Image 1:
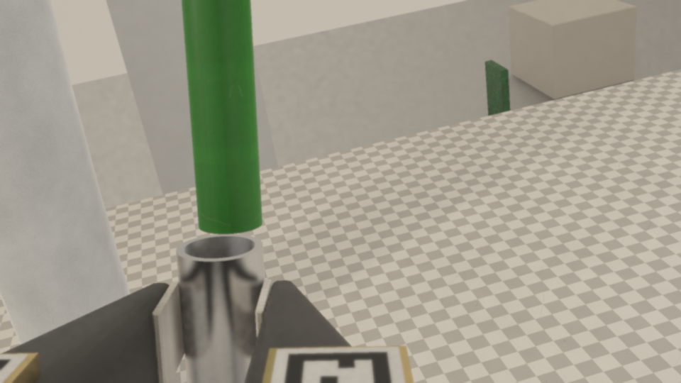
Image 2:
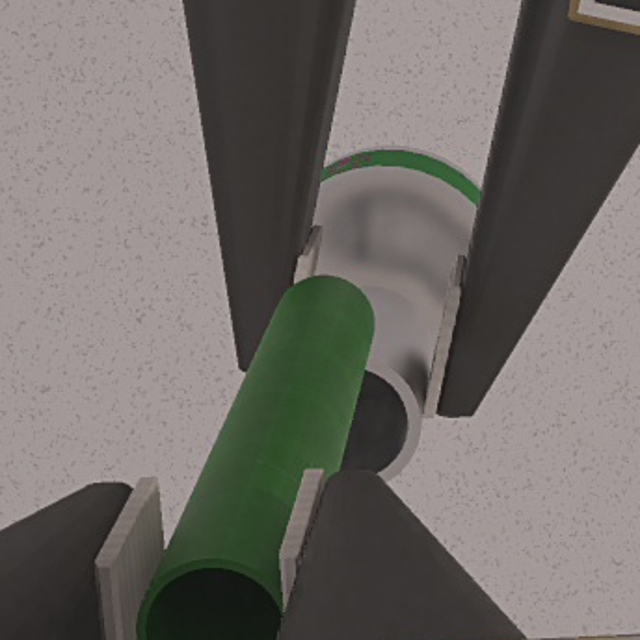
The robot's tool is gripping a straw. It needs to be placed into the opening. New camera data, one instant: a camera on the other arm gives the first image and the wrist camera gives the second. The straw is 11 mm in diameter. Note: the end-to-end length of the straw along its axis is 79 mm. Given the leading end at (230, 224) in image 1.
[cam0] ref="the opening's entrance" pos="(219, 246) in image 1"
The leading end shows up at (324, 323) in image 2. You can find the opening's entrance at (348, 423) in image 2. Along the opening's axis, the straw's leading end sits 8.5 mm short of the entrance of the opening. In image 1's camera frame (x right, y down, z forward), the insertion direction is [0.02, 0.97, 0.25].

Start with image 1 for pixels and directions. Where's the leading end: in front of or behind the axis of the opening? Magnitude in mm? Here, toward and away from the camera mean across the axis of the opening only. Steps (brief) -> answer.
Image 1: leading end at (230, 224), opening at (219, 246)
Image 2: leading end at (324, 323), opening at (348, 423)
Let g be the gap along the axis, d the offset away from image 1's camera, and s the offset to the right in image 1
s ≈ 2.2 mm
In image 1 it looks 3.6 mm out along the axis: 0.95 g + 0.31 d = 3.6
In image 2 it looks -10.0 mm out along the axis: 0.33 g + 0.92 d + 0.2 s = -10.0
Solving: g = 8.5 mm, d = -14.4 mm
Answer: 14.4 mm in front
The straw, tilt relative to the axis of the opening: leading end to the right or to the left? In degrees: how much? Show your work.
Leading end at (230, 224)
30 mm back along its center line: (219, 47)
If it were straight, that would be at (219, 47)
The difference has a component of 0.0 px to the left
At about 6.24 px/mm, that's 0.0 / 6.24 = 0.0 mm
Its rear end leans asin(0.0 / 30) = 0° that way
Answer: 0 degrees
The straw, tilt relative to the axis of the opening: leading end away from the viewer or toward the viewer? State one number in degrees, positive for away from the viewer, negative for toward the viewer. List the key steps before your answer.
If it were straight, the straw would be seen about 74° from end-on
It's seen about 74° from end-on
Its rear end leans 74 - 74 = 0°
Answer: 0
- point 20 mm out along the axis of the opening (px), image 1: (212, 145)
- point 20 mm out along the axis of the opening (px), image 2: (332, 485)
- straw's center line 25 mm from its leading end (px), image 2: (299, 393)
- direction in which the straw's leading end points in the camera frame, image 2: [0.00, -0.22, 0.98]
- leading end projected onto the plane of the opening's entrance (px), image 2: (332, 302)
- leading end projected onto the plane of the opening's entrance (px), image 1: (233, 271)
